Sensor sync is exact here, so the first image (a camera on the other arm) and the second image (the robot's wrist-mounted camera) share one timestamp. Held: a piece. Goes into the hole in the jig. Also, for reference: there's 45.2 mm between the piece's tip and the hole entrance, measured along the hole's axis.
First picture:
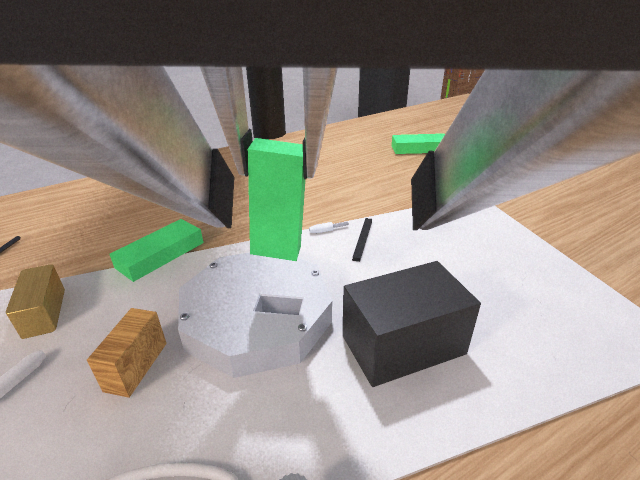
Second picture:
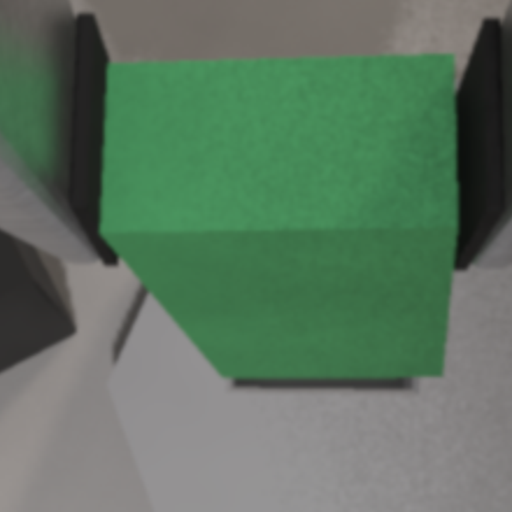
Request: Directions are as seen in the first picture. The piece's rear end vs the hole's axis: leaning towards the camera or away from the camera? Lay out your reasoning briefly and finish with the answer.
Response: If it were straight, the piece would be seen about 55° from end-on
It's seen about 52° from end-on
Its rear end leans 55 - 52 = 3° towards the camera, so its tip points away from the camera
=> Towards
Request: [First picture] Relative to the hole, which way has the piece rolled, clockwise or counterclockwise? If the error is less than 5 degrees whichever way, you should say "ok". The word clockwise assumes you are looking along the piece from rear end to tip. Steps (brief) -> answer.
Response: Across its tip, its midline runs from (253, 247) to (298, 254)
Matched to the hole, that would run from (253, 247) to (298, 254)
So it's rolled about 0°
=> ok
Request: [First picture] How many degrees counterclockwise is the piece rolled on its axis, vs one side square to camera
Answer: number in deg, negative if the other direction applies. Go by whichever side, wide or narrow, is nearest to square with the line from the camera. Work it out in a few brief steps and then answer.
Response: Across its tip, its midline runs from (253, 247) to (298, 254)
Square to the camera, that would run from (252, 250) to (299, 251)
So it's rolled about 12° clockwise
=> -12
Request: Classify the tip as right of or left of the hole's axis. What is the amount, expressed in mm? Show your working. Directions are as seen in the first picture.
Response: Tip at (275, 250), hole at (279, 304)
Gap along the axis ≈ 45.2 mm
Pushed straight in, it lands at (280, 299)
Its miss has a component of 1.7 px right
Scale that way ≈ 1.35 px/mm
Offset = 1.7 / 1.35 = 1.3 mm
=> Right, 1.3 mm
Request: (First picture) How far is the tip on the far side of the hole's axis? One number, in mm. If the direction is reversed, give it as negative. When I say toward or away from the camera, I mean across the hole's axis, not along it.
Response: +4.8
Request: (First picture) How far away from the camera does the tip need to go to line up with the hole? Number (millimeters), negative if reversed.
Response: -4.8
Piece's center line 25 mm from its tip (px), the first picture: (276, 220)
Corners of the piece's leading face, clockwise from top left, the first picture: (256, 240), (300, 246), (296, 261), (250, 254)
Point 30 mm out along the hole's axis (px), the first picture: (276, 272)
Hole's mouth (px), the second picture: (322, 341)
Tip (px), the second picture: (332, 322)
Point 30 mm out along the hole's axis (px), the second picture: (327, 309)
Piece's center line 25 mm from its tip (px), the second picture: (319, 281)
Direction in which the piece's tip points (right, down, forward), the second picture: [0.10, 0.23, 0.97]
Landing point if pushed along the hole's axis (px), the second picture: (322, 368)
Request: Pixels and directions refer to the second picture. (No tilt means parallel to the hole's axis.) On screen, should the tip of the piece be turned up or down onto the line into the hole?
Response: up
